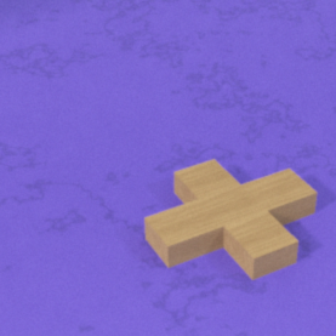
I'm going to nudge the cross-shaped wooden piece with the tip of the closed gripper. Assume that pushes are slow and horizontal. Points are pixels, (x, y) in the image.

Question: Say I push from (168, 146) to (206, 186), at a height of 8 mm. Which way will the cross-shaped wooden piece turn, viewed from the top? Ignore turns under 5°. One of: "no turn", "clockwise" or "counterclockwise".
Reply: no turn
